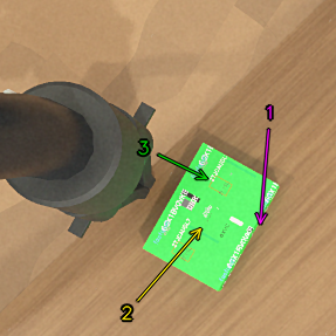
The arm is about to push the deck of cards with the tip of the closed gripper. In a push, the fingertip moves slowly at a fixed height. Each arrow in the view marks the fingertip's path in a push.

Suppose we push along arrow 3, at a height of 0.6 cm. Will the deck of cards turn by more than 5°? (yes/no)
yes
